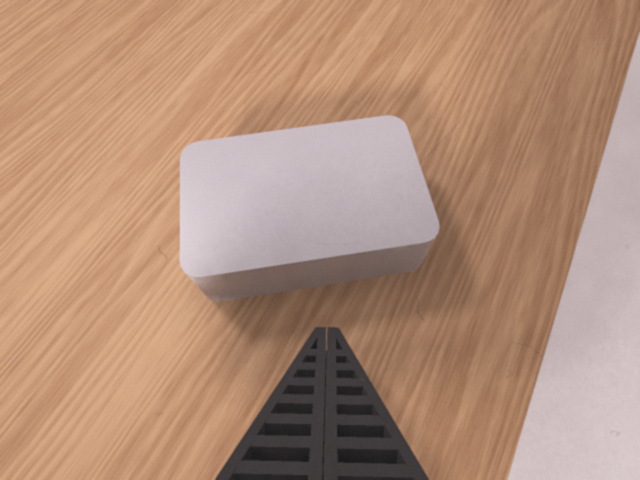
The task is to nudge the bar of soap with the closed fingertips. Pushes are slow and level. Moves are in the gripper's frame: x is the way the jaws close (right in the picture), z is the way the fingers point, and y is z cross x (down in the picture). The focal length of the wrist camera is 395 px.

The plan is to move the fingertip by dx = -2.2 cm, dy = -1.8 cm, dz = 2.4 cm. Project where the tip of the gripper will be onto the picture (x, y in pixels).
(260, 254)

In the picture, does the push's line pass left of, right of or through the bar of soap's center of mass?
Left of it

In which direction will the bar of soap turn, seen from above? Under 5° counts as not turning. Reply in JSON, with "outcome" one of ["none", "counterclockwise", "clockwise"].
{"outcome": "clockwise"}
